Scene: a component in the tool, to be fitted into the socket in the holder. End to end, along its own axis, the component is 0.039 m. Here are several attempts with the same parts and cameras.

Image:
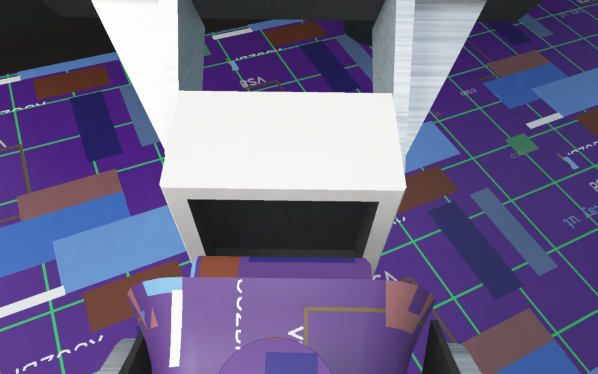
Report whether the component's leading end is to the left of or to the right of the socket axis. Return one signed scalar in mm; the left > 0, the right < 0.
0.0
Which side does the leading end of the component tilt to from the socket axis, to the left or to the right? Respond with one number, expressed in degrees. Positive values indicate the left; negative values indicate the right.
0
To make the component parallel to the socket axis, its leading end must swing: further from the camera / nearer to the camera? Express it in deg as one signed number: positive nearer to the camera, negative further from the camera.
0

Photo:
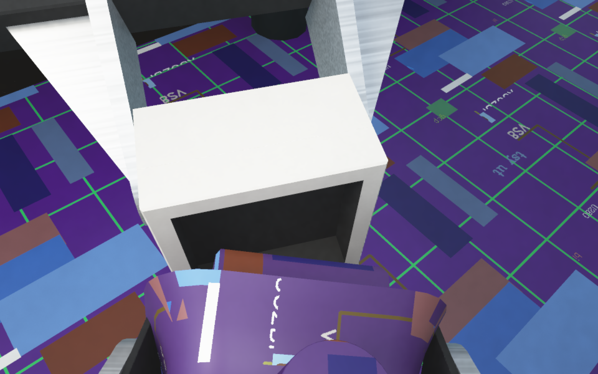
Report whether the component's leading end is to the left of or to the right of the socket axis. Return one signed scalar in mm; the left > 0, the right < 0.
-0.5
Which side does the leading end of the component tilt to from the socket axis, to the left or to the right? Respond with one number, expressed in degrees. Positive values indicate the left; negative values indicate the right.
-14

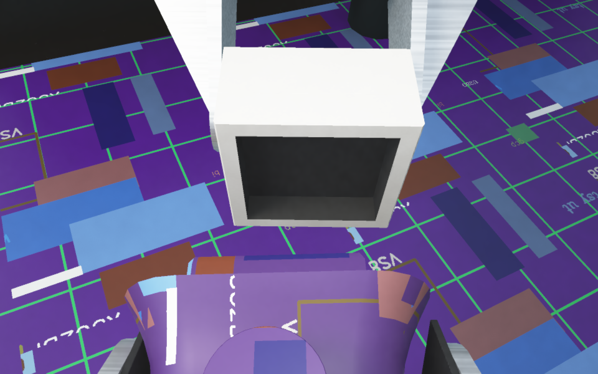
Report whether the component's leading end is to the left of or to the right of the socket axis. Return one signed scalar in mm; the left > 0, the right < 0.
7.2
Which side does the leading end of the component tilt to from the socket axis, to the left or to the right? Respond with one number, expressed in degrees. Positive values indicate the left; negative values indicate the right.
1
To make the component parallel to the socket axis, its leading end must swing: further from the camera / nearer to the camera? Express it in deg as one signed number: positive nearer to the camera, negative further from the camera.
2

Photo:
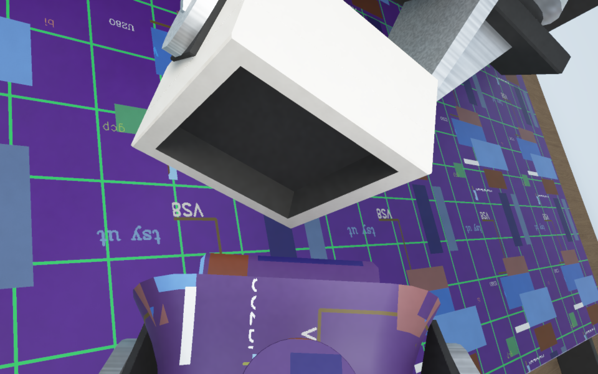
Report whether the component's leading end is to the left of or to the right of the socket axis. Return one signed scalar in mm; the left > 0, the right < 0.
-9.1
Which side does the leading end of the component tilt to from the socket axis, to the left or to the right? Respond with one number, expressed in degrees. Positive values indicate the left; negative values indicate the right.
10
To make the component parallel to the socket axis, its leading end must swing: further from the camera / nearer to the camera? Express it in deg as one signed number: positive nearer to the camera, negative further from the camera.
5

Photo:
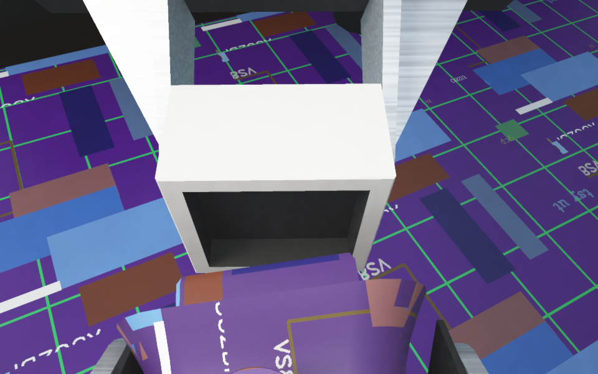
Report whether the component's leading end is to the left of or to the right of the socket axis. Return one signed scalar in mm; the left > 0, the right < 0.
-0.1
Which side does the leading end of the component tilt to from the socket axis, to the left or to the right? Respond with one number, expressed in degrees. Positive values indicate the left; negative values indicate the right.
5
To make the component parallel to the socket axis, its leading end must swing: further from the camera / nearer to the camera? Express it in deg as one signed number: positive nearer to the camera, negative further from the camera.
-4

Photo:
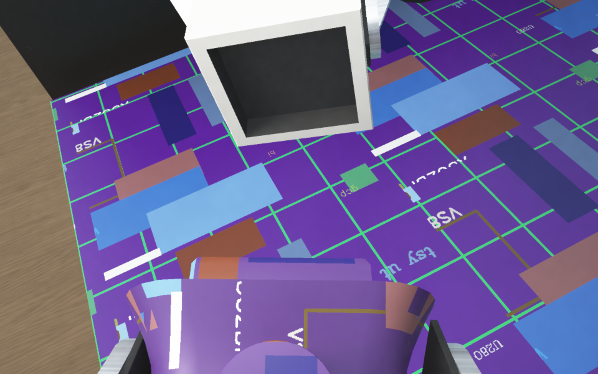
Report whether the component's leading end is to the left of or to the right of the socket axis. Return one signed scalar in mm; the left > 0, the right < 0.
0.6
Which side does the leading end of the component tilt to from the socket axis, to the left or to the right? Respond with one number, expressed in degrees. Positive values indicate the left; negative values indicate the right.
0
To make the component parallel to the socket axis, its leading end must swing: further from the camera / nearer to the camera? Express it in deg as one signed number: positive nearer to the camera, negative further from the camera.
0
